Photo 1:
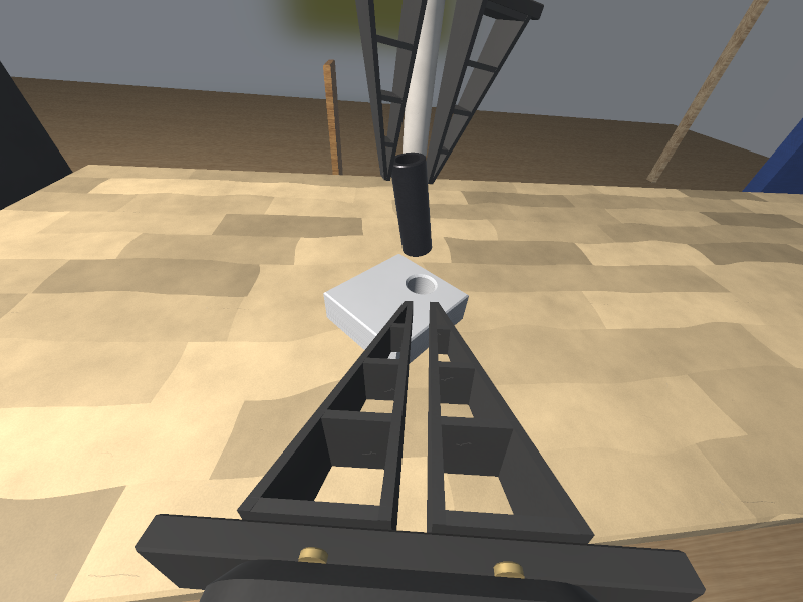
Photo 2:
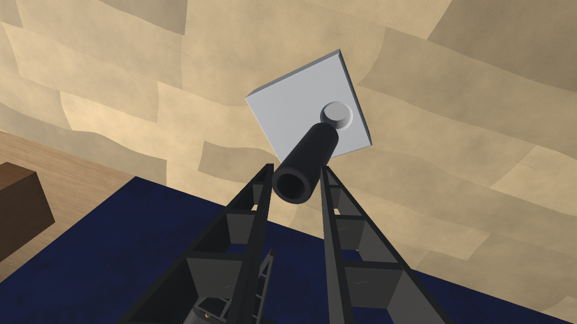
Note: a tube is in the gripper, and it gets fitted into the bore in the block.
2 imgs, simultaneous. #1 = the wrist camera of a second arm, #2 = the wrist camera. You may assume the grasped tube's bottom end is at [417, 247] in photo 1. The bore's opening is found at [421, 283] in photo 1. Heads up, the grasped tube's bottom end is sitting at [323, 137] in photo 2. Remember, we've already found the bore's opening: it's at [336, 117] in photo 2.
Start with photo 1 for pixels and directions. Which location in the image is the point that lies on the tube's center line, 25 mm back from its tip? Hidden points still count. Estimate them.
[414, 219]
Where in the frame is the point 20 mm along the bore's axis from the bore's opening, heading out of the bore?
[423, 265]
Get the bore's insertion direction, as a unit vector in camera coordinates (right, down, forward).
[-0.08, 0.74, 0.67]
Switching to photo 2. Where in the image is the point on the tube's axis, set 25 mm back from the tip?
[313, 151]
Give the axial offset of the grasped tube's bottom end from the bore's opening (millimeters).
39.5
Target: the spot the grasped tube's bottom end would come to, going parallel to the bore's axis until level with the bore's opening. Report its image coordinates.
[326, 118]
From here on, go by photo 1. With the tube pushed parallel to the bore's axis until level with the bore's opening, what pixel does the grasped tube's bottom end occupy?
[412, 286]
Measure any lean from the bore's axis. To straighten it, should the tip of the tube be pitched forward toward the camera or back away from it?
The tip should be pitched forward toward the camera.
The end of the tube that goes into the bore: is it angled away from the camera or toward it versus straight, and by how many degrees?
Away from the camera, 4°
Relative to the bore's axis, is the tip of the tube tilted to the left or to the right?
right
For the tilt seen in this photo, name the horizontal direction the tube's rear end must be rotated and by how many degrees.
Right, 10°
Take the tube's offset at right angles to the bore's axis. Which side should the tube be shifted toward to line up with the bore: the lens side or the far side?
the far side
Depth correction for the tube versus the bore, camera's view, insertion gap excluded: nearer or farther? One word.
farther
